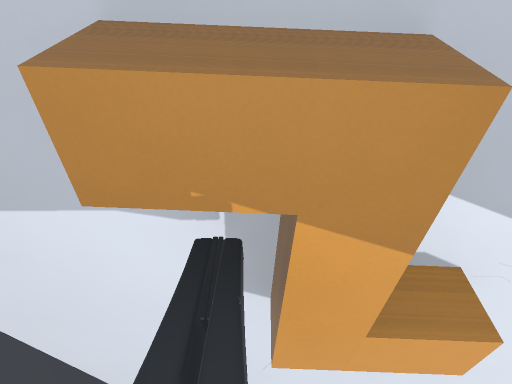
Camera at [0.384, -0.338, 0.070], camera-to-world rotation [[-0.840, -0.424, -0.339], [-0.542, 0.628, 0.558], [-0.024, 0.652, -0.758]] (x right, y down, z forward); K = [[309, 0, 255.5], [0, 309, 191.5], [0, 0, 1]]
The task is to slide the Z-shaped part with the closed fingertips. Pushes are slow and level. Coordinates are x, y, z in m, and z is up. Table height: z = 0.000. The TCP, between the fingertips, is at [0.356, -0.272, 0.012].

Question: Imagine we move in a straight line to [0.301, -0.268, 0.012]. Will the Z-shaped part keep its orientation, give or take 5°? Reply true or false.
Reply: false
